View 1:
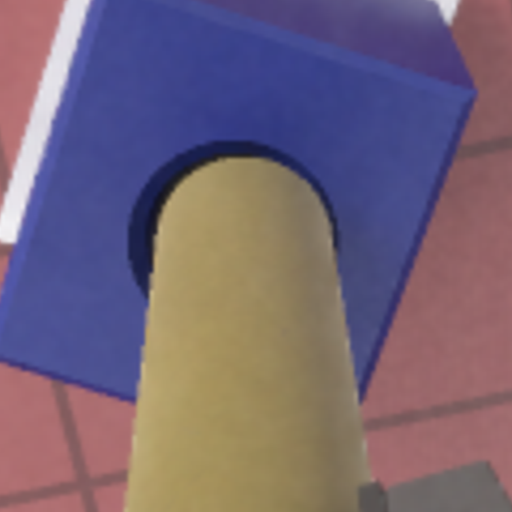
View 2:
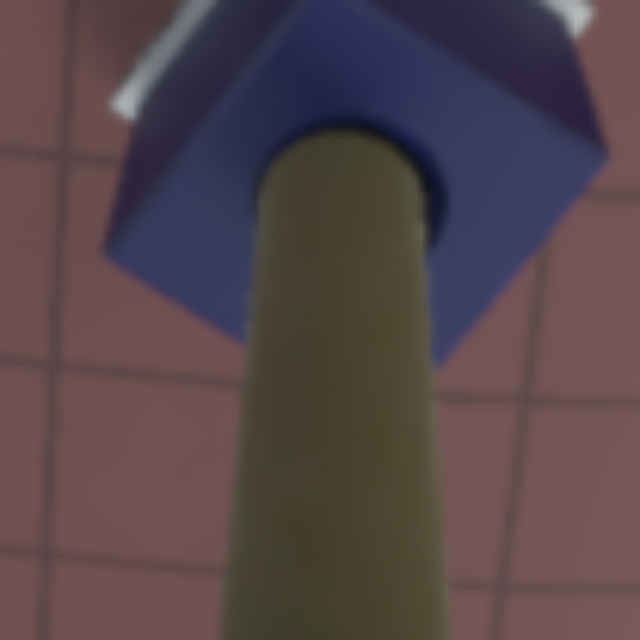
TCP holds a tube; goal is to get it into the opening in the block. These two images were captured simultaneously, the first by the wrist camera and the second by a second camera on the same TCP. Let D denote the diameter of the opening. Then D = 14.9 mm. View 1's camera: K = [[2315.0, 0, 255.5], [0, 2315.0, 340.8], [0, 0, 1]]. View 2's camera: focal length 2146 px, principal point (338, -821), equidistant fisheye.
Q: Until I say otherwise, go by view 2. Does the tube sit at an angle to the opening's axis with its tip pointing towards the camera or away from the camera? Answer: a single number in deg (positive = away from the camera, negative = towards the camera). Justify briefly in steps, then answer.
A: If it were straight, the tube would be seen about 24° from end-on
It's seen about 26° from end-on
Its tail end leans 26 - 24 = 2° away from the camera, so its tip points towards the camera
Answer: -2
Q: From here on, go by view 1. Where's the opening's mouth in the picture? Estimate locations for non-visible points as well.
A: (233, 242)
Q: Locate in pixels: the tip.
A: (244, 242)
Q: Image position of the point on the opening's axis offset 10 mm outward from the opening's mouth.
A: (233, 279)
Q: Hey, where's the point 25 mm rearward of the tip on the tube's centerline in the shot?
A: (246, 329)
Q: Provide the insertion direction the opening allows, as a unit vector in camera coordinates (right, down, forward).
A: [-0.01, -0.33, 0.94]
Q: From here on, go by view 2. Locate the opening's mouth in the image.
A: (350, 203)
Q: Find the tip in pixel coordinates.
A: (340, 204)
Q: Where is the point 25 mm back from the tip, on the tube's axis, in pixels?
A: (338, 337)
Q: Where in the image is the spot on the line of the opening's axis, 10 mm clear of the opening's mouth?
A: (351, 249)
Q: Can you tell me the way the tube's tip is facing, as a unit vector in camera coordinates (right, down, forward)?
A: [0.01, 0.02, 1.00]
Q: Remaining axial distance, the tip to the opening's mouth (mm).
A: 0.4 mm
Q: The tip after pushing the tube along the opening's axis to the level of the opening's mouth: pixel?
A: (340, 202)
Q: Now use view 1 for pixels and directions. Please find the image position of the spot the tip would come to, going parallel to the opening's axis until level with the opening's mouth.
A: (244, 240)
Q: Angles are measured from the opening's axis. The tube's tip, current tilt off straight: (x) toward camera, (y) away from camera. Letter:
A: y
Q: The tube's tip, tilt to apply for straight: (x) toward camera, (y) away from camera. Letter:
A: x
